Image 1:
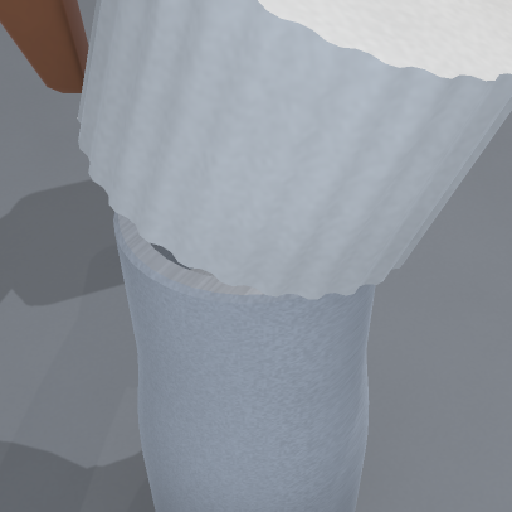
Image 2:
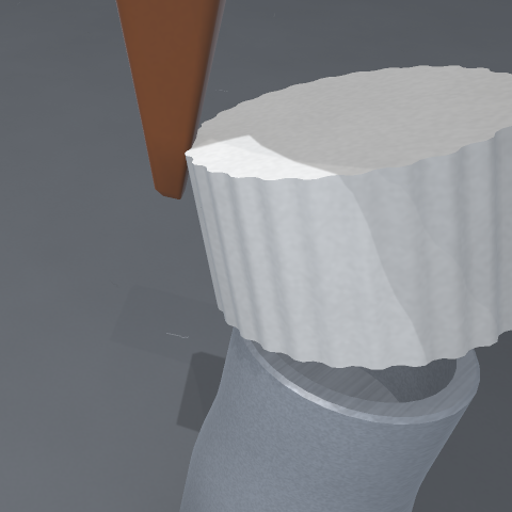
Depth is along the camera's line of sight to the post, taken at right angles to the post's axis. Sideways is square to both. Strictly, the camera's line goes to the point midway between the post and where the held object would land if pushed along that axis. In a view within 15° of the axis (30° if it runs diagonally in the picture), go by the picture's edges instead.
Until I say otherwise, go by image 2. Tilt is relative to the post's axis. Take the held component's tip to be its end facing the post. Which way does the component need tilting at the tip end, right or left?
Left
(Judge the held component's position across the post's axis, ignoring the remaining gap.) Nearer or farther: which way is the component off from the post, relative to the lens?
Farther
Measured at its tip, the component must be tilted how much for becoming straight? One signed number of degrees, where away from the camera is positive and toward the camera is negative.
+2°
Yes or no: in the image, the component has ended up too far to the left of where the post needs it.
Yes
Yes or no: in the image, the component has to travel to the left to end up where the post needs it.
No
